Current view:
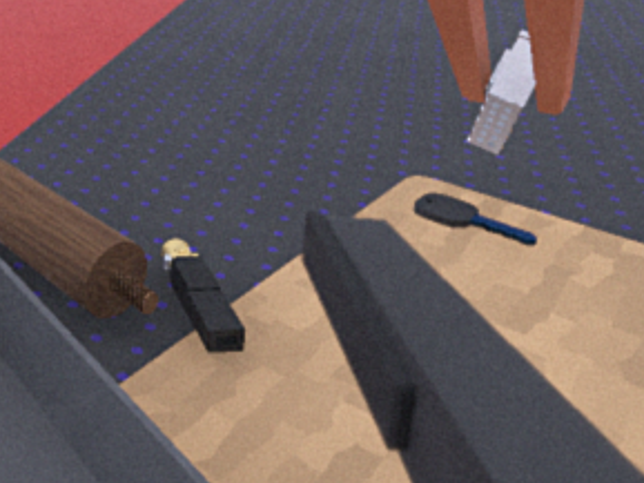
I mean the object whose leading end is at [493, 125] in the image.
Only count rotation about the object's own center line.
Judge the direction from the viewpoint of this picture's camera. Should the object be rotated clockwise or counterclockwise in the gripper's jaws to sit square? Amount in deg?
22° counterclockwise

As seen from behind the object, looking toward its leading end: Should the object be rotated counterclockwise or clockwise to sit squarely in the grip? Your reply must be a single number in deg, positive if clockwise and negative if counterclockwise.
22

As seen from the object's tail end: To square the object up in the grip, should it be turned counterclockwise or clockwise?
Clockwise

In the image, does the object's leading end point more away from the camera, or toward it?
Toward
